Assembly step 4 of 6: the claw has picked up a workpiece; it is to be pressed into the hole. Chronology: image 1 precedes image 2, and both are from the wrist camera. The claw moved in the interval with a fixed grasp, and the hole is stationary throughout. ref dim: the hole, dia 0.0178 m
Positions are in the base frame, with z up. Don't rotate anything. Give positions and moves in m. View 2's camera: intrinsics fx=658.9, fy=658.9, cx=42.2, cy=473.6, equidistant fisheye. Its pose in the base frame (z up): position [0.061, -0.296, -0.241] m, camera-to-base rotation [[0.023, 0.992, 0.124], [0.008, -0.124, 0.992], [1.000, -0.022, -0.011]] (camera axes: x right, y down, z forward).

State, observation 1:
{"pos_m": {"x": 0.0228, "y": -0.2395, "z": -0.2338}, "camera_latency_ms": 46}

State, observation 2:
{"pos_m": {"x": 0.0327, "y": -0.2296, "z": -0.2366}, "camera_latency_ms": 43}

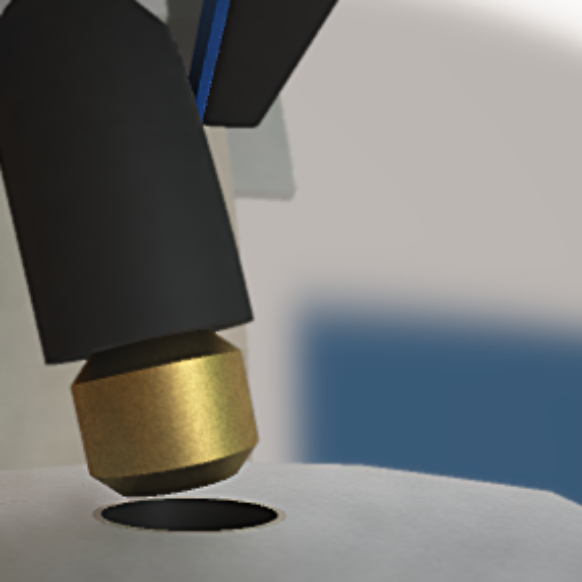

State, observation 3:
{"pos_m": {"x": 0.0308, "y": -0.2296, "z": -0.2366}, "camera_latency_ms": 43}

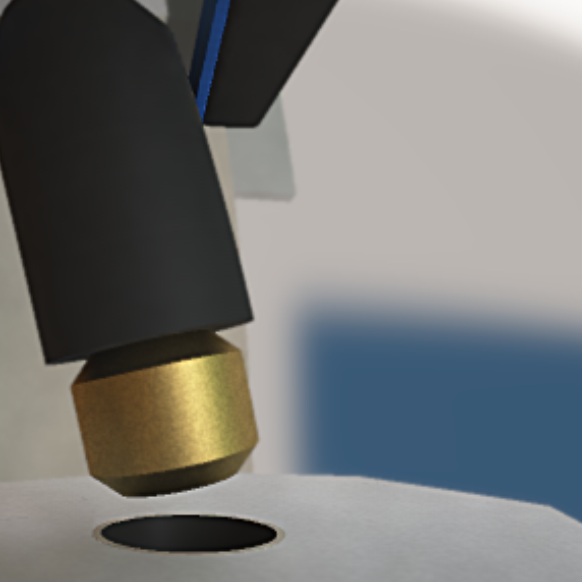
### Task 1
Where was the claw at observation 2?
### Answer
{"x": 0.0327, "y": -0.2296, "z": -0.2366}
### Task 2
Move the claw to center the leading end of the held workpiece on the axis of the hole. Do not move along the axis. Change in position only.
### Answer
{"x": 0.0000, "y": -0.0006, "z": 0.0009}
